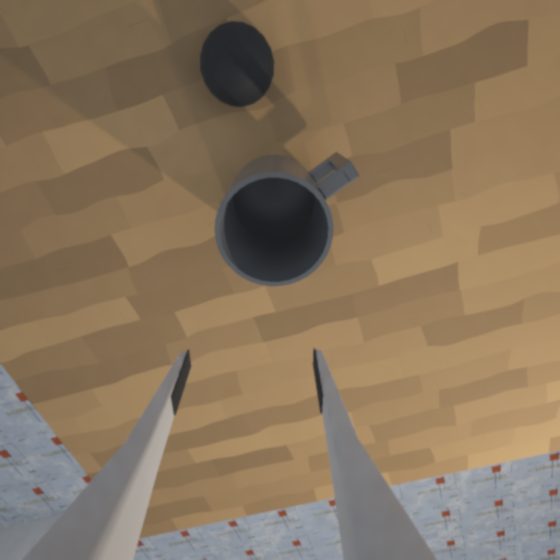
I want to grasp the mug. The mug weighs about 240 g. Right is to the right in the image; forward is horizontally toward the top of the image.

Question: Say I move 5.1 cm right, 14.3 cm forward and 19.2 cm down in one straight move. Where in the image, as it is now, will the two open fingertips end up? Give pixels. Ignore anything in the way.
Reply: [292, 38] and [363, 38]

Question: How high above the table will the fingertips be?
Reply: 1.5 cm

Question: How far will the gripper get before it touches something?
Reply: All the way
